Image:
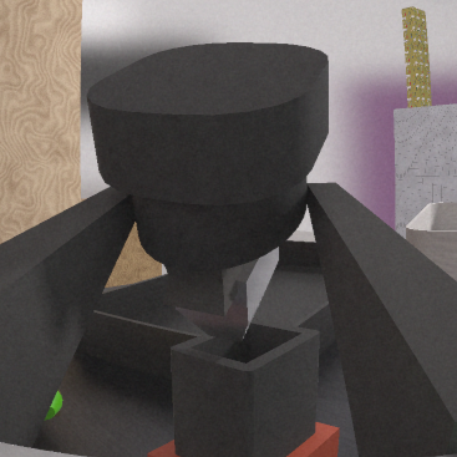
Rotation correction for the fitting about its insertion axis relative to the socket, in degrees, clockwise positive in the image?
+17

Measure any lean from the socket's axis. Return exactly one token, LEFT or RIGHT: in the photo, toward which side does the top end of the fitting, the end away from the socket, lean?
LEFT

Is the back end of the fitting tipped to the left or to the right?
left

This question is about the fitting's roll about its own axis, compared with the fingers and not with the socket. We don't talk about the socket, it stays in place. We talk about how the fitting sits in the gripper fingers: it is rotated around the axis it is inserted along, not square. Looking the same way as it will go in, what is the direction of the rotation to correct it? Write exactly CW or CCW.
CCW

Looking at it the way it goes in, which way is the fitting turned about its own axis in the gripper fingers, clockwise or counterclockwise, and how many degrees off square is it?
17° clockwise

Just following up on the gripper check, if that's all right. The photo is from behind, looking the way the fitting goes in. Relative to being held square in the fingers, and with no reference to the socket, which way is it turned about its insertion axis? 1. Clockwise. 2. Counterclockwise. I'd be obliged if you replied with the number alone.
1

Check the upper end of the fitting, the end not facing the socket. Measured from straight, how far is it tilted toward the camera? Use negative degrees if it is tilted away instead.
24°

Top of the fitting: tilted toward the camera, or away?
Toward

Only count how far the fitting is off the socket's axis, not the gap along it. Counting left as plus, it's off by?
4.0 mm

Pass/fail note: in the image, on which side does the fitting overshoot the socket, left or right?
Left

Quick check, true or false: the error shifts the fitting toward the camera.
True
